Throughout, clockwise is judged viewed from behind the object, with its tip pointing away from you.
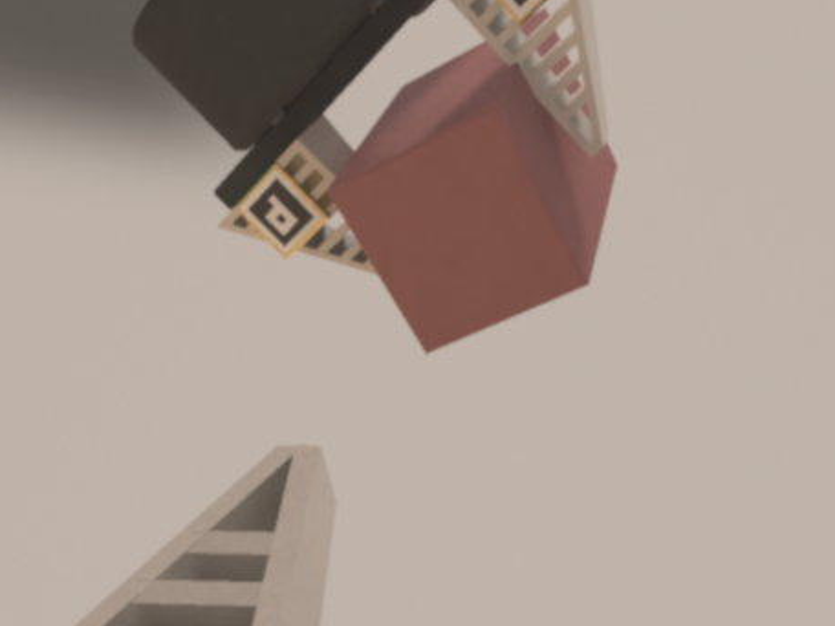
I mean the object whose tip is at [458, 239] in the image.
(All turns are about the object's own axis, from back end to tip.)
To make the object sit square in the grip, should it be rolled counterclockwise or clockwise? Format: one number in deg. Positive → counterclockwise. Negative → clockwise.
-16
